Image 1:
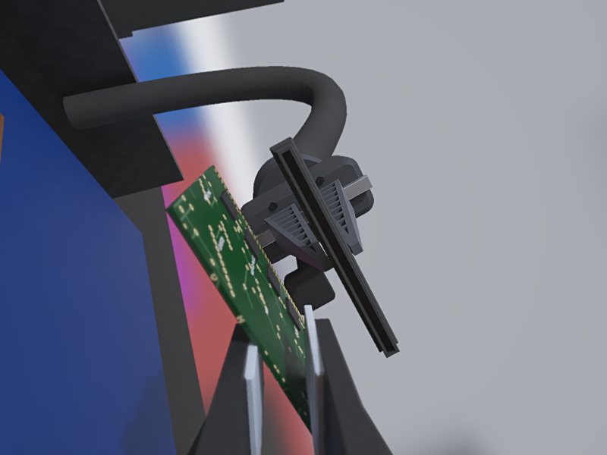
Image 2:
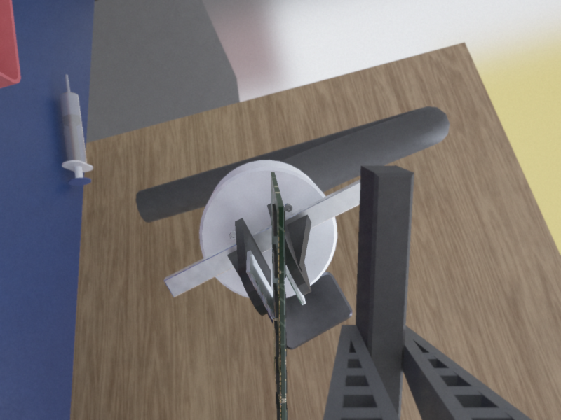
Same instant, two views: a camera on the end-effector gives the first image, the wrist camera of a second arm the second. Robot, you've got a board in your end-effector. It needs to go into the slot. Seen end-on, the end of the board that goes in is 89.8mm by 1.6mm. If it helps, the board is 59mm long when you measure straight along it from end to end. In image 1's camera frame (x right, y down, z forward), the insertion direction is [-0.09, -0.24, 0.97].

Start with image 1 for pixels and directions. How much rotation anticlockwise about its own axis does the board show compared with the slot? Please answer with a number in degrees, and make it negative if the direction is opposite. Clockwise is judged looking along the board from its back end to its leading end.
-1

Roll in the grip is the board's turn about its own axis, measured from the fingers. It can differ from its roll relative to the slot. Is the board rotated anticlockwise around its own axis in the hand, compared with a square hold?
yes

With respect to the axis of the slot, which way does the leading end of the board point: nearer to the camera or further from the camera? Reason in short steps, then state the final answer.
If it were straight, the board would be seen about 21° from end-on
It's seen about 24° from end-on
Its back end leans 24 - 21 = 3° further from the camera, so its leading end points nearer to the camera
So: nearer

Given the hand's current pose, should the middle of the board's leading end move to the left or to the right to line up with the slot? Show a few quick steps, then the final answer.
Leading end at x=275, y=275, slot at x=343, y=260
Gap along the axis ≈ 3.8 mm
Pushed straight in, it lands at x=275, y=271
Its miss has a component of 68.0 px to the left
Scale that way ≈ 2.66 px/mm
Offset = 68.0 / 2.66 = 25.6 mm
So: right
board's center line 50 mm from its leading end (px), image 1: x=281, y=359
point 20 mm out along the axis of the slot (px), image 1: x=354, y=280
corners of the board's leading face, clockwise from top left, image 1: x=213, y=172, x=217, y=170, x=327, y=360, x=324, y=362
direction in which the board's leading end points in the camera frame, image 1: [-0.10, -0.28, 0.95]
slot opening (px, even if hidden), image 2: x=365, y=325
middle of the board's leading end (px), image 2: x=282, y=348
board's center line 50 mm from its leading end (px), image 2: x=275, y=284
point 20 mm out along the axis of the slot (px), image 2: x=352, y=299
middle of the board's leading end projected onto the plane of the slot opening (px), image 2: x=283, y=354
